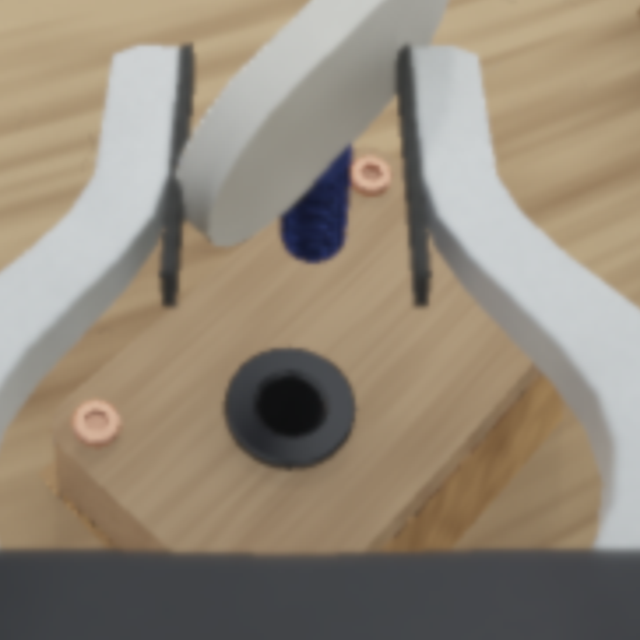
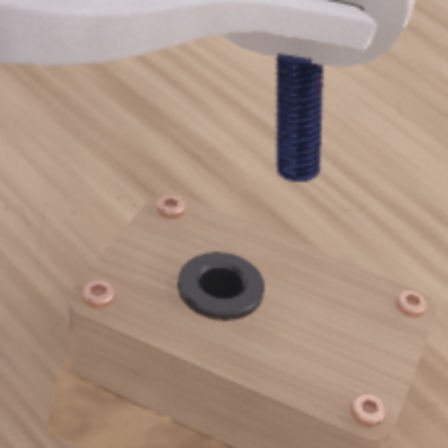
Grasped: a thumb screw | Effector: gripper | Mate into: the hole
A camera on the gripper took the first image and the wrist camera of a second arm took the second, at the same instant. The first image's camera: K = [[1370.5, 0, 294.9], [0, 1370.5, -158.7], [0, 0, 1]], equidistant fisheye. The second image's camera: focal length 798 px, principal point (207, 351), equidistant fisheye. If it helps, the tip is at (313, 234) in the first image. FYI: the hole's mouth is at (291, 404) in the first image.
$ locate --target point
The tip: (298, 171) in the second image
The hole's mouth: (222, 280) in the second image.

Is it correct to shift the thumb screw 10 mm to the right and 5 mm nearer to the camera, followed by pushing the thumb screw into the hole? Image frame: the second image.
Not yet. That move goes the wrong way. Swing the thumb screw's back end 9 deg to the right and 2 deg nearer to the camera, pivoting on its tip. Move the thumb screw 10 mm to the left and 5 mm nearer to the camera. Then slide it straight in.
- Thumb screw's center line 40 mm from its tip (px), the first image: (317, 68)
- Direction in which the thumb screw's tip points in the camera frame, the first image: [0.00, 0.63, 0.78]
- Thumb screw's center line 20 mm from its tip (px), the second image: (299, 69)
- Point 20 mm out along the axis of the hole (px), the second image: (235, 201)
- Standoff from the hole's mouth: 26 mm
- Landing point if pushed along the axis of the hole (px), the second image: (274, 273)
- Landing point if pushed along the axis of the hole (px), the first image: (290, 328)
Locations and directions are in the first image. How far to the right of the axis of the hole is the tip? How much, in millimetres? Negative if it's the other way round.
-3
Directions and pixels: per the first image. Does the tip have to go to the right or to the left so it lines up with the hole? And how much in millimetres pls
Right, 3 mm
